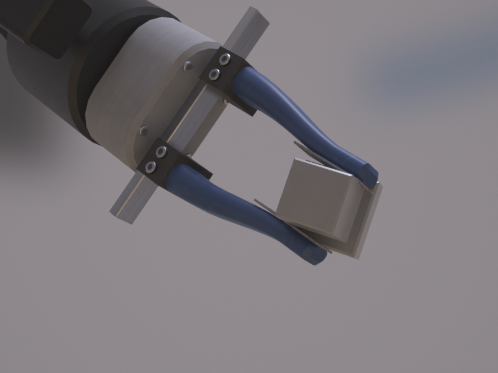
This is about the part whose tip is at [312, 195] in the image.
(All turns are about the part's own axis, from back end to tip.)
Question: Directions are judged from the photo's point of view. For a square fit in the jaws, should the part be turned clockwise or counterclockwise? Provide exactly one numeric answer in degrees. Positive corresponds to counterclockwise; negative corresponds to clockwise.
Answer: -16
